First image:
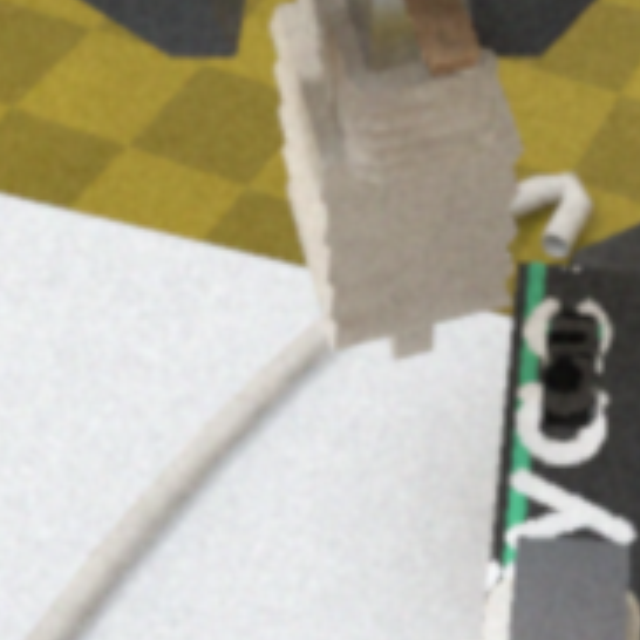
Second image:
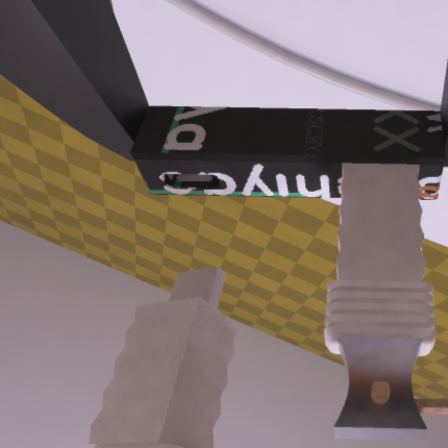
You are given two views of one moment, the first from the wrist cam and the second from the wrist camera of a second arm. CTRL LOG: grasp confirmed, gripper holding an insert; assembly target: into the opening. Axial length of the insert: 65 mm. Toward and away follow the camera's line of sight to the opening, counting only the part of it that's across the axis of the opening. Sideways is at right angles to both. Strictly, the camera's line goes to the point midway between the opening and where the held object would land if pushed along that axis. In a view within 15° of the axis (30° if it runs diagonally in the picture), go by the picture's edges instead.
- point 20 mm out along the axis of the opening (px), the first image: (581, 276)
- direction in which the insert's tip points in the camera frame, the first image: [-0.06, 0.64, 0.77]
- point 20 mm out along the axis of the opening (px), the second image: (170, 255)

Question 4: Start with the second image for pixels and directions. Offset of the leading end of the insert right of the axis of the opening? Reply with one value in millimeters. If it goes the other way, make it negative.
8.0
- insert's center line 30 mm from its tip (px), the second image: (163, 403)

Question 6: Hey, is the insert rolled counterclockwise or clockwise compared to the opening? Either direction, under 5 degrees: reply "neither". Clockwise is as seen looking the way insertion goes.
counterclockwise
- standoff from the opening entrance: 15.2 mm
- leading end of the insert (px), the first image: (398, 304)
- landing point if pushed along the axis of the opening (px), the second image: (214, 221)
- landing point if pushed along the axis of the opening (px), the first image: (402, 372)
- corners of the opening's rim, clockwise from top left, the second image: (162, 174), (216, 175), (220, 188), (168, 187)

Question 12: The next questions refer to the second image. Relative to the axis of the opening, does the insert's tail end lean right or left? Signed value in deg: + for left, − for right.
2
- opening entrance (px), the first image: (572, 367)
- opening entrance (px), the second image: (192, 181)
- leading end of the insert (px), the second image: (201, 273)

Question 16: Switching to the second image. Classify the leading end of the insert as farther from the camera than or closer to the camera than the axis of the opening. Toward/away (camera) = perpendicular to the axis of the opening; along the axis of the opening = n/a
farther

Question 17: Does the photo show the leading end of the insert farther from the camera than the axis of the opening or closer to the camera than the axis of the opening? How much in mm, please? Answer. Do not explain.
farther, 15.7 mm
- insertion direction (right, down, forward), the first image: [-0.04, 0.61, 0.79]
